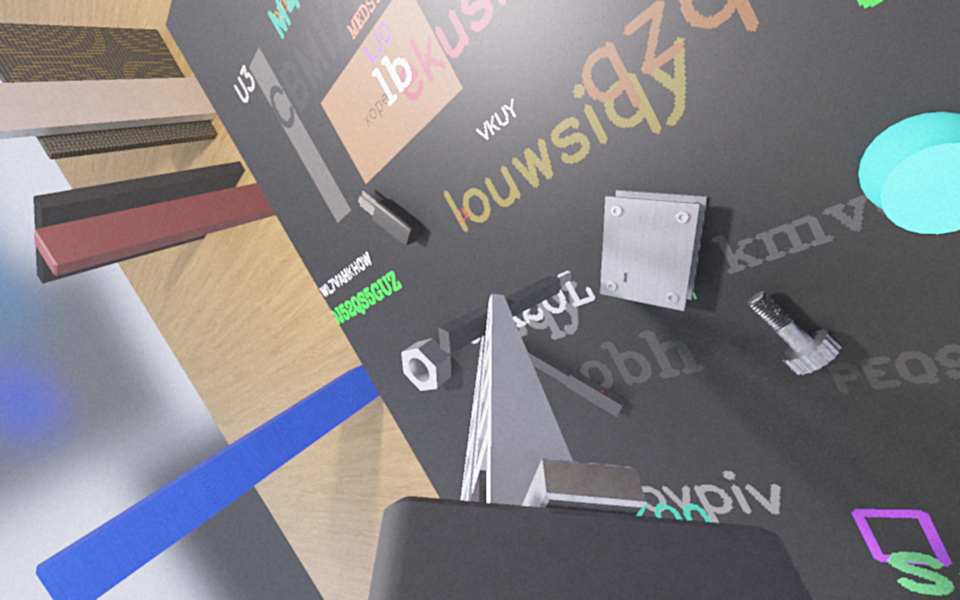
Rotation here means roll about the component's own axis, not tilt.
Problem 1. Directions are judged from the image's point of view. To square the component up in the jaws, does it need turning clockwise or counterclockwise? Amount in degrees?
Clockwise, 17°
